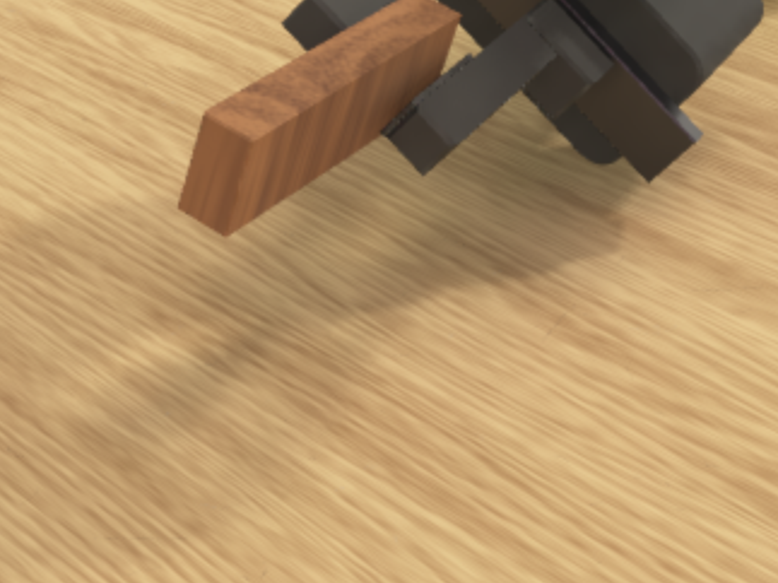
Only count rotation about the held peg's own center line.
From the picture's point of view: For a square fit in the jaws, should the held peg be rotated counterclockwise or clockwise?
Clockwise
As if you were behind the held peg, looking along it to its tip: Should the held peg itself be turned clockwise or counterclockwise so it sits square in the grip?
Counterclockwise
